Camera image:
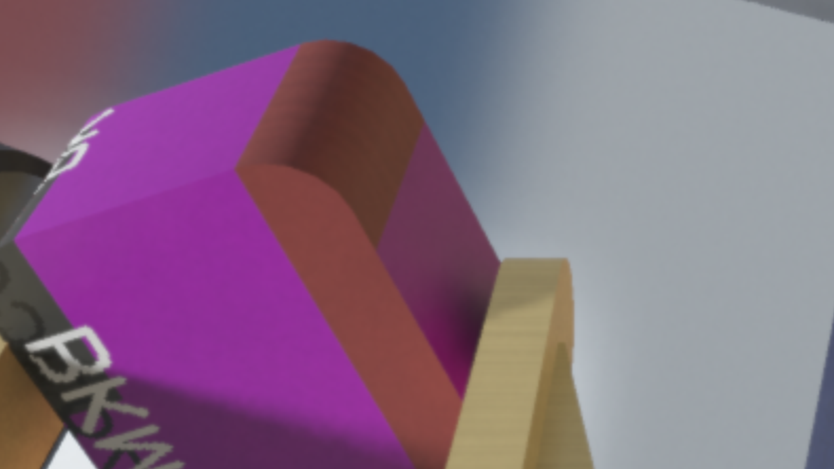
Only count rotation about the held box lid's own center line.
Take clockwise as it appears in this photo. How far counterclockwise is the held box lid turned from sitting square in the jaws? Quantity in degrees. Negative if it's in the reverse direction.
19.6
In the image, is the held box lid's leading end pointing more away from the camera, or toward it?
Away
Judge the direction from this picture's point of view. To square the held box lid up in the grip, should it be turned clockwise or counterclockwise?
Clockwise
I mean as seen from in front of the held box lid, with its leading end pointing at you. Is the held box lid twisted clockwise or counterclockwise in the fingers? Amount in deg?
Clockwise, 19.6°
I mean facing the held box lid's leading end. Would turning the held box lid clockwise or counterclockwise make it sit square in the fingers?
Counterclockwise
